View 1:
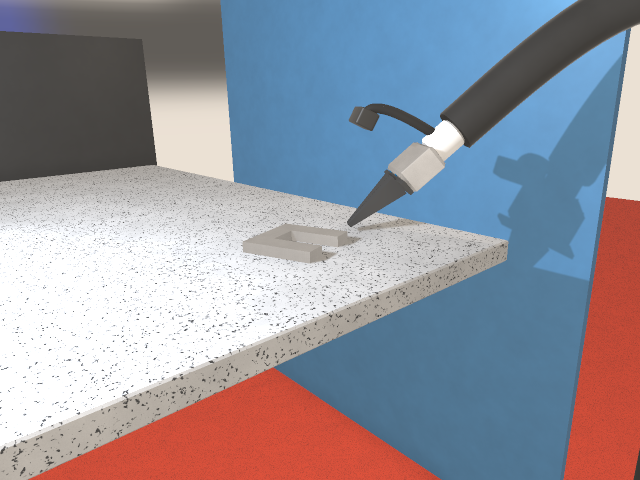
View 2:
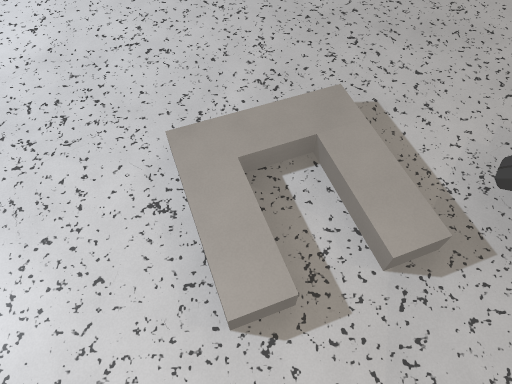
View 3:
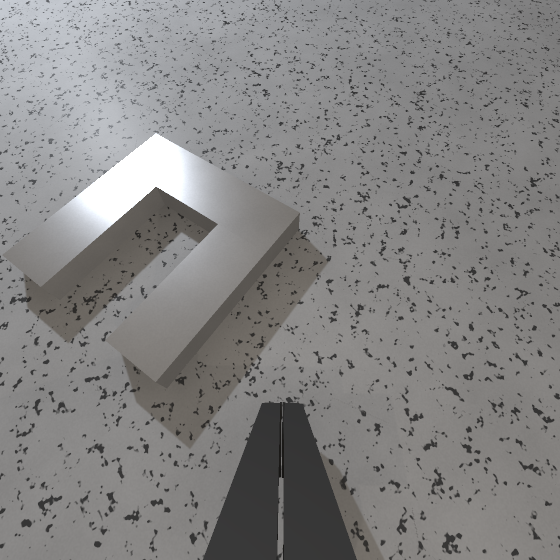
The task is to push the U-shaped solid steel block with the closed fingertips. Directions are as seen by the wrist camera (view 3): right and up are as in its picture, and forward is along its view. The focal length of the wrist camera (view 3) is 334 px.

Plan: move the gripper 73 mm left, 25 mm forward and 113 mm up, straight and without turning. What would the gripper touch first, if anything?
Nothing
